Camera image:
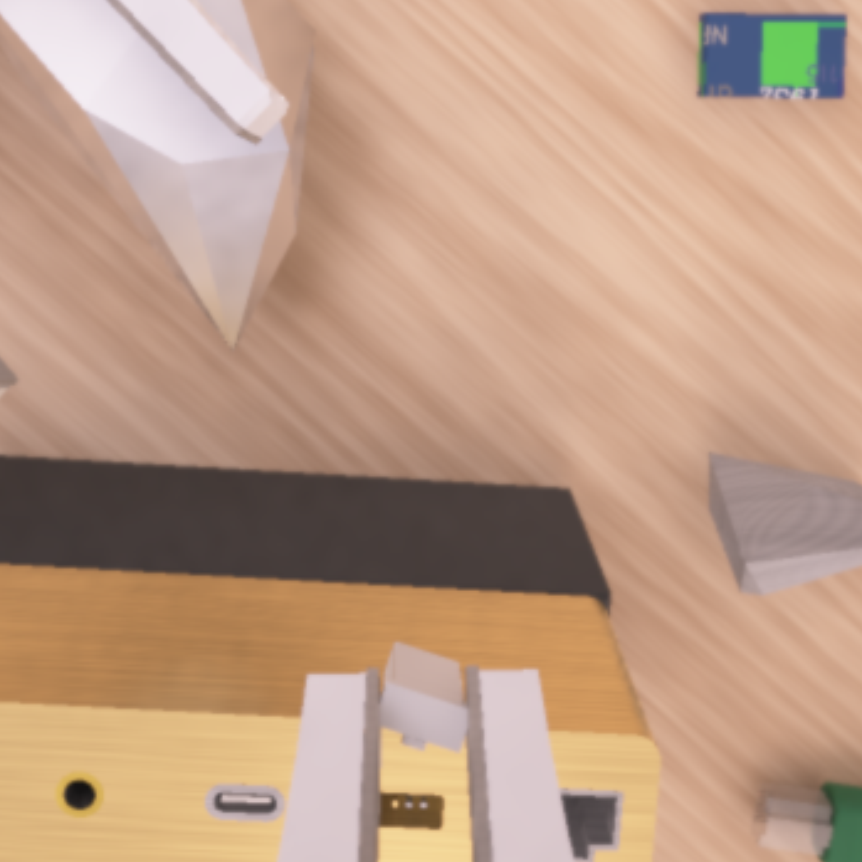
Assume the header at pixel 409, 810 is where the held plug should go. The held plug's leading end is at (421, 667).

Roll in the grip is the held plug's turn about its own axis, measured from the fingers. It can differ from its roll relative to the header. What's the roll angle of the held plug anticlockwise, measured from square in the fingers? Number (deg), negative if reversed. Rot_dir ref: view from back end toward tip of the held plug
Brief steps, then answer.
Across its tip, its midline runs from (389, 657) to (454, 678)
Square in the fingers, that would run from (387, 668) to (456, 667)
So it's rolled about 19° clockwise
So: -19
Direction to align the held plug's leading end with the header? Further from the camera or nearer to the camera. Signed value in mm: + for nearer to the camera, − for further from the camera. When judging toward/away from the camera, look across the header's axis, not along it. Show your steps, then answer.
Tip at (421, 667), header at (409, 810)
Gap along the axis ≈ 5.9 mm
Pushed straight in, it lands at (421, 647)
Its miss has a component of 163.2 px nearer to the camera
Scale that way ≈ 6.98 px/mm
Offset = 163.2 / 6.98 = 23.4 mm
So: -23.4
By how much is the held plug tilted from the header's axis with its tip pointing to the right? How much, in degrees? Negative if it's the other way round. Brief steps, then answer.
Tip at (421, 667)
10 mm back along its center line: (422, 691)
If it were straight, that would be at (422, 705)
The difference has a component of 0.1 px to the right
At about 8.15 px/mm, that's 0.1 / 8.15 = 0.0 mm
Its back end leans asin(0.0 / 10) = 0° that way
So: 0
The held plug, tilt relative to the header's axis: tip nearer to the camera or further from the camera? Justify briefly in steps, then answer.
If it were straight, the held plug would be seen about 26° from end-on
It's seen about 16° from end-on
Its back end leans 26 - 16 = 10° nearer to the camera, so its tip points further from the camera
So: further
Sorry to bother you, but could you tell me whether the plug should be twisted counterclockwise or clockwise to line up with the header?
Counterclockwise
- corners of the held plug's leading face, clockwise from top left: (394, 640), (460, 661), (449, 695), (383, 673)
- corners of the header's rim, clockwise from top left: (375, 791), (445, 795), (442, 829), (373, 826)
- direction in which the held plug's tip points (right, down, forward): [-0.03, 0.07, 1.00]
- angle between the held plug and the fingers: 27 degrees
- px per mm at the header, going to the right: 7.3
